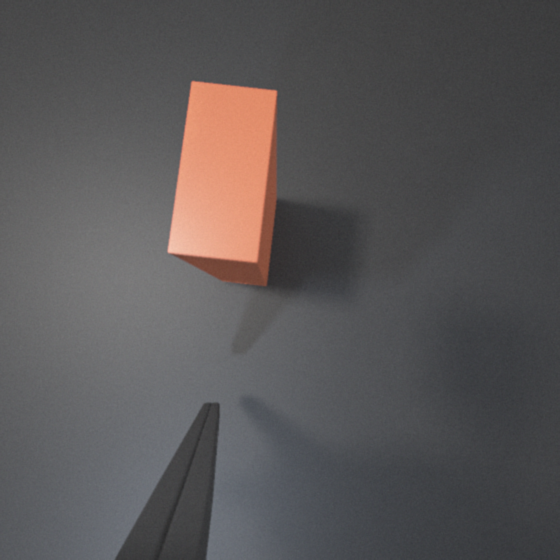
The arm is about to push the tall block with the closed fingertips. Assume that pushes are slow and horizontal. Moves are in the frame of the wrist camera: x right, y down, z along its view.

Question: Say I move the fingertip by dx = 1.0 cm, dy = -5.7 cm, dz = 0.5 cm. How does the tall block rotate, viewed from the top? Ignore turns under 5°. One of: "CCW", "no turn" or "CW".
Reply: no turn

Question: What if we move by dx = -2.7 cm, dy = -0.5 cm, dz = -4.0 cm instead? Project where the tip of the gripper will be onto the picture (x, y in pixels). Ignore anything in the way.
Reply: (76, 444)

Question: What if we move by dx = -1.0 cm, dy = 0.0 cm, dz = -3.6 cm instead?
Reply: (148, 457)

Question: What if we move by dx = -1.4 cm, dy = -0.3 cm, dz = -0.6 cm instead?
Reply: (170, 405)
